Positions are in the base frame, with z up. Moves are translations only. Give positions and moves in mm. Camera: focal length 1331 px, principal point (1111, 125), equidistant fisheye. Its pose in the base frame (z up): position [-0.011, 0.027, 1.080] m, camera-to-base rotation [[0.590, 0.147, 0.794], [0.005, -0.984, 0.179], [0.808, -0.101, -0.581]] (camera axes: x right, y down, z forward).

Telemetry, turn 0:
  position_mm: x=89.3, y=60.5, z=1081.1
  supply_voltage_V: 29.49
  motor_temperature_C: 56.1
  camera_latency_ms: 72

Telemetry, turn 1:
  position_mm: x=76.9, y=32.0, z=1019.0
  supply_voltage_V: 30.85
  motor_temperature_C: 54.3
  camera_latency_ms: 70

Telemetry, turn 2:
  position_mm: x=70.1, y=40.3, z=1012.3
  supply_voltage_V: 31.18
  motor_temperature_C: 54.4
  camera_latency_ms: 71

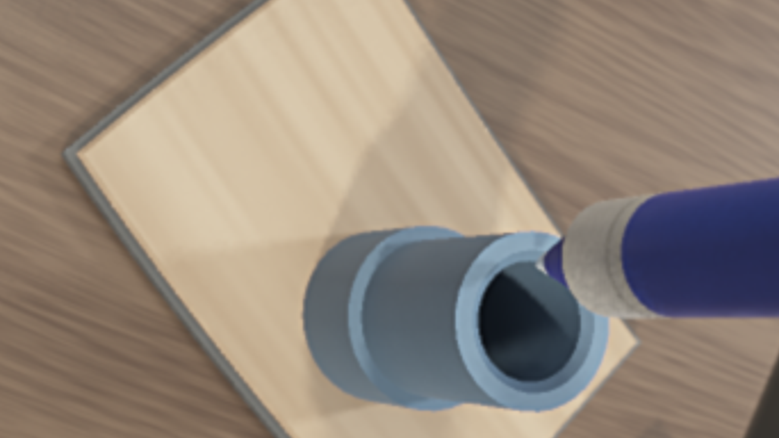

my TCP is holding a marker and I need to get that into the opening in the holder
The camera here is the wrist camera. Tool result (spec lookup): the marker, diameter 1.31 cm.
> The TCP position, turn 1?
x=76.9, y=32.0, z=1019.0
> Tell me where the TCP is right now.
x=70.1, y=40.3, z=1012.3
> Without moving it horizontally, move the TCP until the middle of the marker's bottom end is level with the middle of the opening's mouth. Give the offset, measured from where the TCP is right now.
x=0.0, y=0.0, z=-2.7
